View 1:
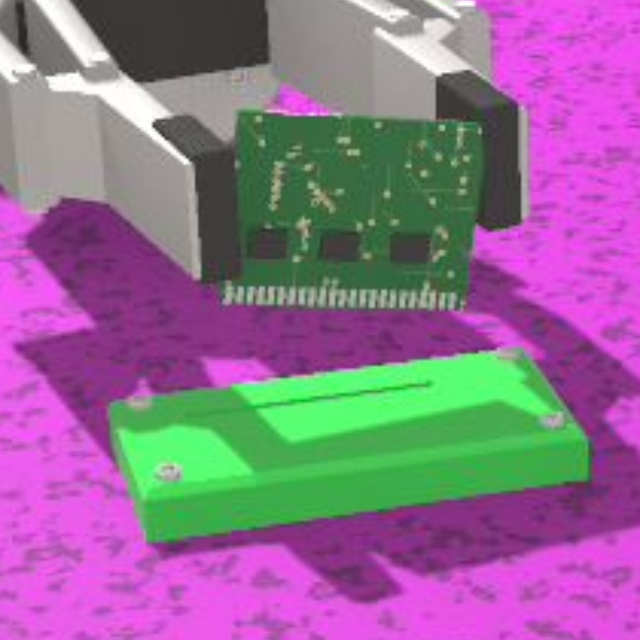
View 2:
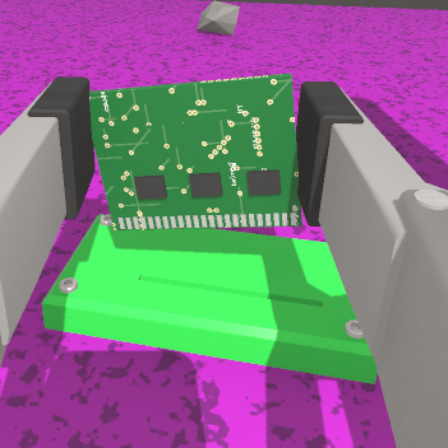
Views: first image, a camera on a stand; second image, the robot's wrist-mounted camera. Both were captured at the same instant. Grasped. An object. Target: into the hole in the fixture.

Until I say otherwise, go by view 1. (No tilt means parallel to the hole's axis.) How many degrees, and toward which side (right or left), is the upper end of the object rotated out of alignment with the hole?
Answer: 9.1° to the right

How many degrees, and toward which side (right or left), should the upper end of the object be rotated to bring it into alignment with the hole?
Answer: 9.1° to the left

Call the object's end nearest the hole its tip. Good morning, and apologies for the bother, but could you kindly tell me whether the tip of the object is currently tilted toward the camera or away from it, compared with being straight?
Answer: Toward

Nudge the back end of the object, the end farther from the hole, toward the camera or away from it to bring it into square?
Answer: Toward the camera

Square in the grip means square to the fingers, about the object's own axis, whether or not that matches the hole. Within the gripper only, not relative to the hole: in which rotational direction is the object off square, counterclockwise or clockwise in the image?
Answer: Clockwise

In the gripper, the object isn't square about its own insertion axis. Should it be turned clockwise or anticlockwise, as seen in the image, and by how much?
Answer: anticlockwise, 9.0°

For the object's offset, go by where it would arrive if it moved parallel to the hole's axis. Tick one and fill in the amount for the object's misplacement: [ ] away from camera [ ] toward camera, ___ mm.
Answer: Away from camera, 1 mm
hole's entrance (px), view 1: [310, 399]
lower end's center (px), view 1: [341, 306]
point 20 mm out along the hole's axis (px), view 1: [306, 305]
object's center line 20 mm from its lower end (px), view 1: [353, 209]
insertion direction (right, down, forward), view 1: [-0.02, 0.91, 0.41]
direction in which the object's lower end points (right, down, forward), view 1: [-0.17, 0.92, 0.34]
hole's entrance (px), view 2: [227, 290]
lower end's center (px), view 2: [204, 227]
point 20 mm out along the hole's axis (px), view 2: [231, 227]
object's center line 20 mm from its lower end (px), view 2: [193, 156]
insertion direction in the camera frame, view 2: [-0.01, 0.91, 0.42]
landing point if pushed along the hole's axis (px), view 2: [202, 285]
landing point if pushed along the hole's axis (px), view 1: [345, 395]
